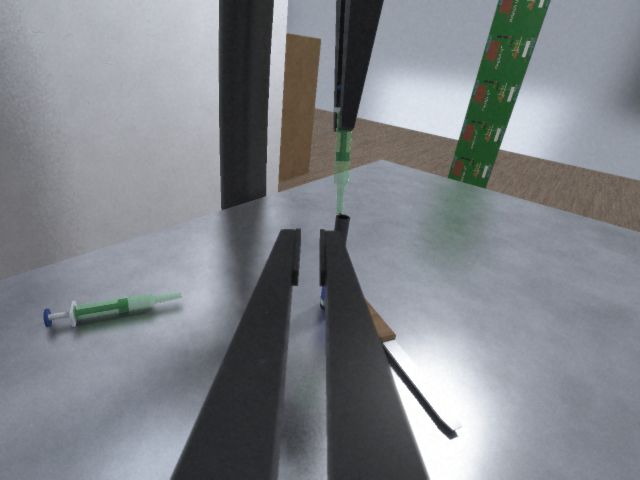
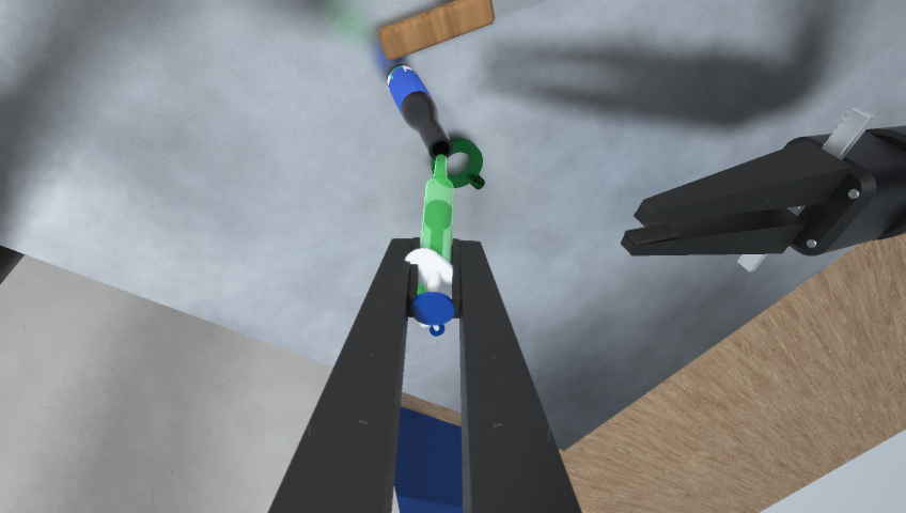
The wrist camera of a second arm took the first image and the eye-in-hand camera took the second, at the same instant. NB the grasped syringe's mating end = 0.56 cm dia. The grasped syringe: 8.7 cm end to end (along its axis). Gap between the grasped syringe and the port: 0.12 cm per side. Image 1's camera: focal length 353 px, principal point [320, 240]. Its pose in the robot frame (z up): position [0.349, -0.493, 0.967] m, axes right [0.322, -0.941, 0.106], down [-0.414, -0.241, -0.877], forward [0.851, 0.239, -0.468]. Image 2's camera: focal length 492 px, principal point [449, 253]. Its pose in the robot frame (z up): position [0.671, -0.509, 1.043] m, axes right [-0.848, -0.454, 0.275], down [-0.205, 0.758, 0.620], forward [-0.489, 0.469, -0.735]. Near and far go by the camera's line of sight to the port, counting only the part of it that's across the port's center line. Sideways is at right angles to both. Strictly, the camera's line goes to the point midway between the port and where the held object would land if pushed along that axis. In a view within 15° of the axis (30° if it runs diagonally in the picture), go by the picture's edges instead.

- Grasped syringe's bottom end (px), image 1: [339, 213]
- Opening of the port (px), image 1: [343, 217]
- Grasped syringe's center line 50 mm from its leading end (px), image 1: [343, 142]
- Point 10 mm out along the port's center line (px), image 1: [345, 204]
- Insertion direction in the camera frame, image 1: [-0.11, 0.88, 0.47]
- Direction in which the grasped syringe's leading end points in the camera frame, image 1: [-0.05, 0.98, 0.20]
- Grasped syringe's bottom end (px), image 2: [441, 159]
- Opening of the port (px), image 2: [441, 149]
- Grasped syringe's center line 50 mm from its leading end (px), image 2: [437, 232]
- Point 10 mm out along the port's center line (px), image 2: [447, 160]
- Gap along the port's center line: 0.0027 m
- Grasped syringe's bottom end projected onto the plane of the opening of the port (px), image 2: [439, 156]
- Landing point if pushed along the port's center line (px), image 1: [338, 216]
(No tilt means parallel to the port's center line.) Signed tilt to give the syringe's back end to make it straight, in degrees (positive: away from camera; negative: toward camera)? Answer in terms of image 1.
-16°
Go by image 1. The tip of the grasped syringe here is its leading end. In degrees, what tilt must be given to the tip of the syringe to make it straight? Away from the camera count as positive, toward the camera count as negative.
+16°
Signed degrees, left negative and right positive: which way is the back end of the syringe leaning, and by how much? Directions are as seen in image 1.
-5°
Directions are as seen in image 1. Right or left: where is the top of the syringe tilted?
left
